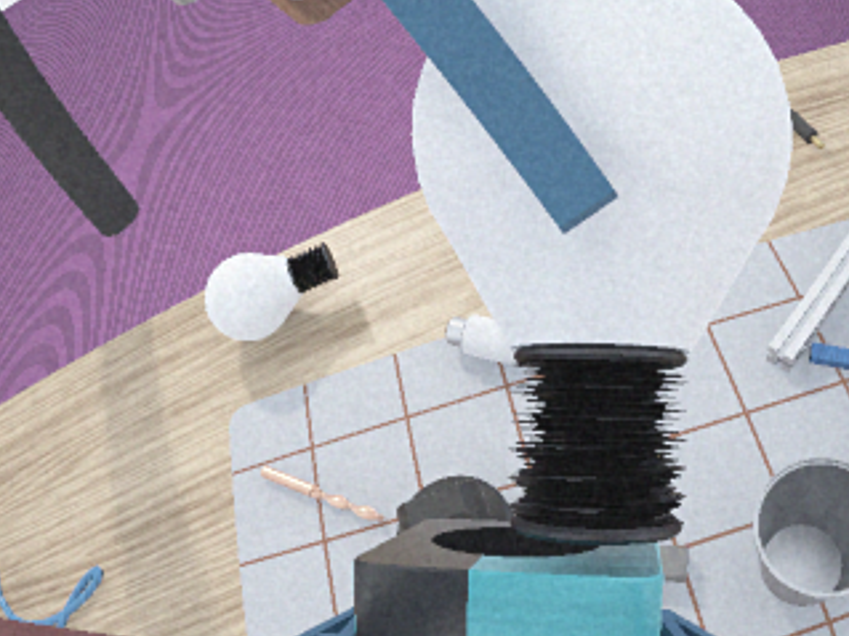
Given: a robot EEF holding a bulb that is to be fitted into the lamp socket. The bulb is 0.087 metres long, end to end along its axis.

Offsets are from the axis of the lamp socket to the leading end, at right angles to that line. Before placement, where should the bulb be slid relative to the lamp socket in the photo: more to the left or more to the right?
It should be slid more to the left.

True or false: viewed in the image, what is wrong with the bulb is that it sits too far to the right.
True

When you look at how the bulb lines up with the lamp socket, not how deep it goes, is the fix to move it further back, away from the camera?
Yes

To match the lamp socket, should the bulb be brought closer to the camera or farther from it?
Farther
